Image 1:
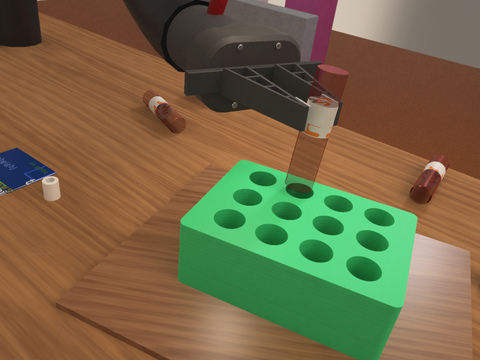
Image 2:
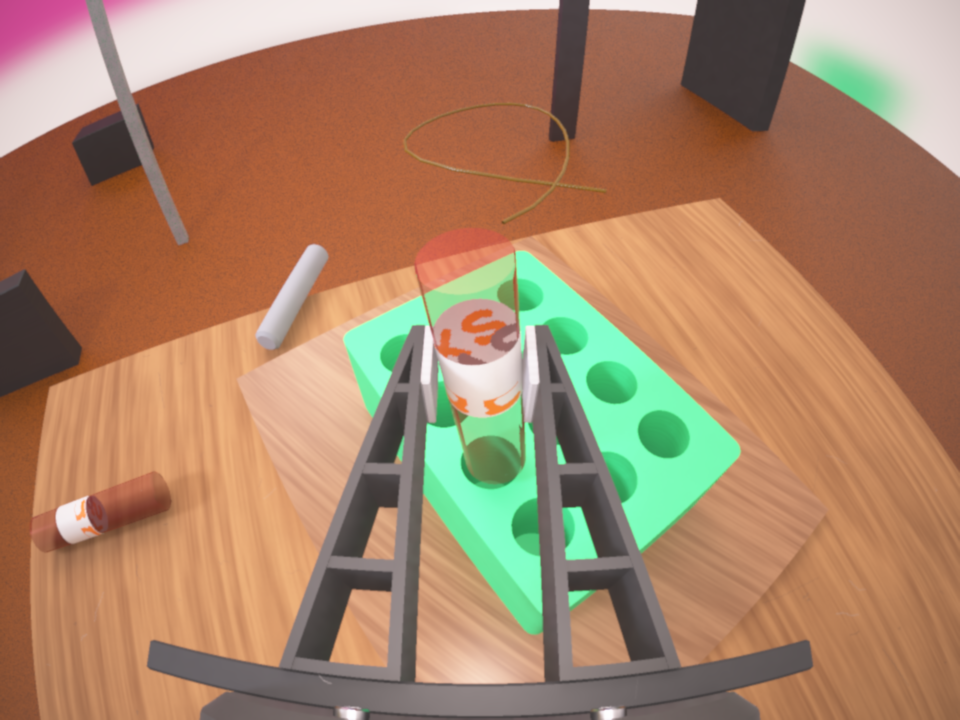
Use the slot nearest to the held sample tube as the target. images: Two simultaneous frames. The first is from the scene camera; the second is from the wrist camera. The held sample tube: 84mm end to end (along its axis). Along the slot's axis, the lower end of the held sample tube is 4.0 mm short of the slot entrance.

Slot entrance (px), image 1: (299, 190)
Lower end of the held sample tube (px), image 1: (298, 186)
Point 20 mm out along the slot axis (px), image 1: (304, 166)
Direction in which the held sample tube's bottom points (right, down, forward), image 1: [-0.19, 0.86, 0.48]
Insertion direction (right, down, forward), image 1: [-0.11, 0.84, 0.53]
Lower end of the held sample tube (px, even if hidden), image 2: (496, 458)
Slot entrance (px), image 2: (490, 461)
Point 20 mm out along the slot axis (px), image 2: (491, 432)
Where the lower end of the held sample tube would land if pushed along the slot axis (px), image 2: (495, 463)
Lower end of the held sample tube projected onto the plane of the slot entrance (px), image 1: (297, 190)

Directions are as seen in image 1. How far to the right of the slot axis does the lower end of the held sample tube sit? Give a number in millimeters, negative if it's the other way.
-1.7

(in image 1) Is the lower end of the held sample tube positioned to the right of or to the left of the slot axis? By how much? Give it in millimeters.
Left, 1.7 mm

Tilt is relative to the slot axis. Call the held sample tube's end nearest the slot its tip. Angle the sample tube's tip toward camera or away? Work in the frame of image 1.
away

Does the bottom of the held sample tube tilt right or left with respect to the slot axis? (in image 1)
Left

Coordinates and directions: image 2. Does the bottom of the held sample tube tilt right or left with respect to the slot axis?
Right

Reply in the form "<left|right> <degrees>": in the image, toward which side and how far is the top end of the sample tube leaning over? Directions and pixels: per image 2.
left 6
